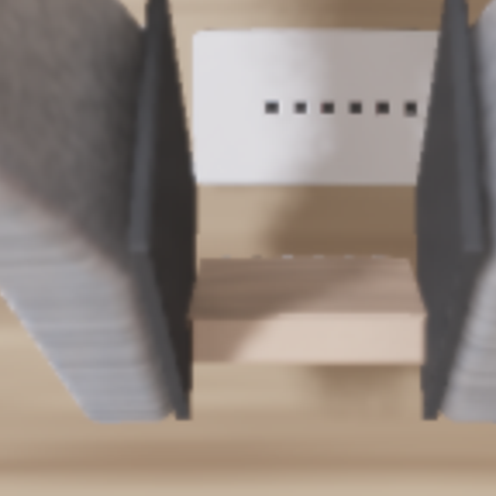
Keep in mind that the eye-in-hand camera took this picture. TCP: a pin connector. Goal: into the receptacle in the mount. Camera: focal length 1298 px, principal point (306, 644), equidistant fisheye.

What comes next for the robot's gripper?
Tilt the pin connector's tail end 3.7 degrees toward the top of the picture, pivoting on its tip. Shift the pin connector 3.5 mm to the right and 11.6 mm toward the top of the picture. Then guide it straight in.
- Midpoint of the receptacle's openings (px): (341, 107)
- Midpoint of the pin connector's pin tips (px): (302, 258)
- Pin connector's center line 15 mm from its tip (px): (306, 312)
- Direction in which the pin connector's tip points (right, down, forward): [-0.02, -0.53, 0.85]
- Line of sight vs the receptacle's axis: 5.0 degrees

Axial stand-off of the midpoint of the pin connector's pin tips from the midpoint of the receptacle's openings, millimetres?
Unclear from nearly end-on: about 5 to 18 mm. A side view would settle it.
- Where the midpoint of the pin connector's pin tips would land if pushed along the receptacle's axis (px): (303, 229)
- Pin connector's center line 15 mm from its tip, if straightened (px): (302, 299)
